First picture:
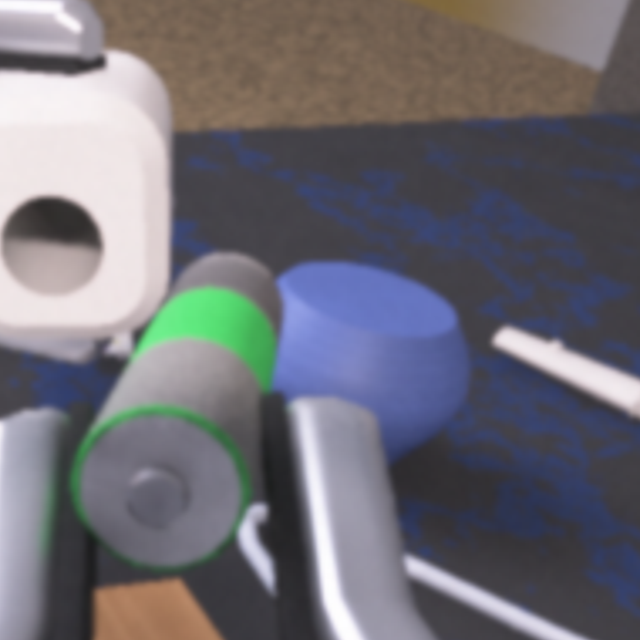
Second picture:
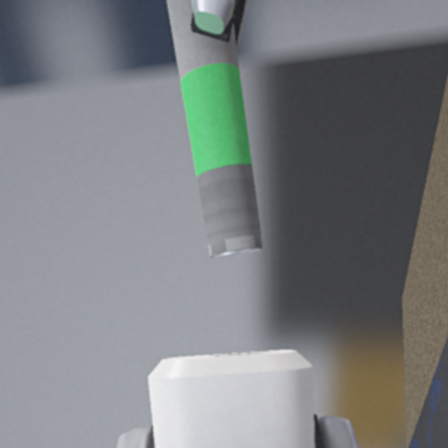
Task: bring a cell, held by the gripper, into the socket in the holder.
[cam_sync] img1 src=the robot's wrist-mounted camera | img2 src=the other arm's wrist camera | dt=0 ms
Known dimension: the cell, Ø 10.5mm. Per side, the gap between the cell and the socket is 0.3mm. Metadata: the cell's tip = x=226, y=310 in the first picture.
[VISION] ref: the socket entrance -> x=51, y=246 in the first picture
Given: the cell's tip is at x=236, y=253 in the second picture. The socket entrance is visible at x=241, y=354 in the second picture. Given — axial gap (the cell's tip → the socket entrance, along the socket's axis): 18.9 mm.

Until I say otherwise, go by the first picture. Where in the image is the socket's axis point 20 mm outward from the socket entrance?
x=29, y=311
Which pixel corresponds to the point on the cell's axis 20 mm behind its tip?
x=203, y=373
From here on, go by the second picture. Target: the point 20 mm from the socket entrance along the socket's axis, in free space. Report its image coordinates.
x=233, y=225
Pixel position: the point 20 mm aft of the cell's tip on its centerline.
x=219, y=136
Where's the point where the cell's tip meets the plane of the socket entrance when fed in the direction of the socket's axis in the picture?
x=242, y=352
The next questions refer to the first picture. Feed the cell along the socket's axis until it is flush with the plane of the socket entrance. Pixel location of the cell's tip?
x=222, y=248
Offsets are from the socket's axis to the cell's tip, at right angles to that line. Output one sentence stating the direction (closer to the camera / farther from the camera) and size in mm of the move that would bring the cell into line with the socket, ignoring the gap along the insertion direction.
Move it 2.3 mm farther from the camera.
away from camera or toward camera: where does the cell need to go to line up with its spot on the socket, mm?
away from camera, 2.3 mm
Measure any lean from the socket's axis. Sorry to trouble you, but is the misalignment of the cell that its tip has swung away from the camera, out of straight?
Yes
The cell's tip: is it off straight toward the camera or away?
Away, by 5°.
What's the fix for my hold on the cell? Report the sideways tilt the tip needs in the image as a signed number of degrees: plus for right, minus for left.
-7°
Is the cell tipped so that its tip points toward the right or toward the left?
Its tip points toward the right.
